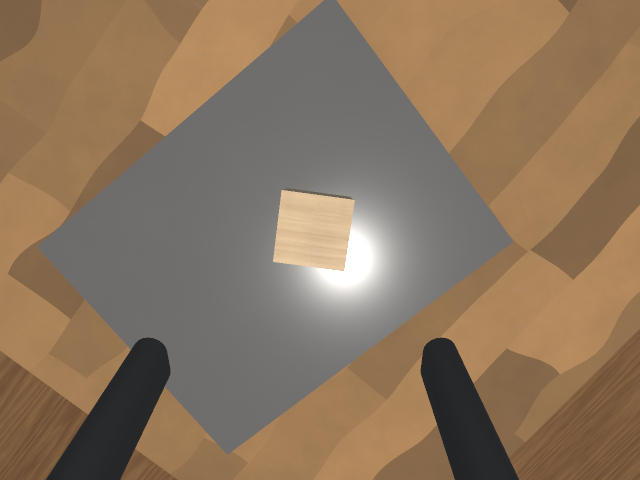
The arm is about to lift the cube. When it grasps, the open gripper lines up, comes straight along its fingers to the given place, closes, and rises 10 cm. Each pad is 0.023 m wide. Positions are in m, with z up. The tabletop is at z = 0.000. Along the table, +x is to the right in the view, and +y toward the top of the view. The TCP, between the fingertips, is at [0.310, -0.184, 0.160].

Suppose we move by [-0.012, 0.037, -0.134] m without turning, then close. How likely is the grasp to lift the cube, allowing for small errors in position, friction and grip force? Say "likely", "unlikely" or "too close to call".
likely
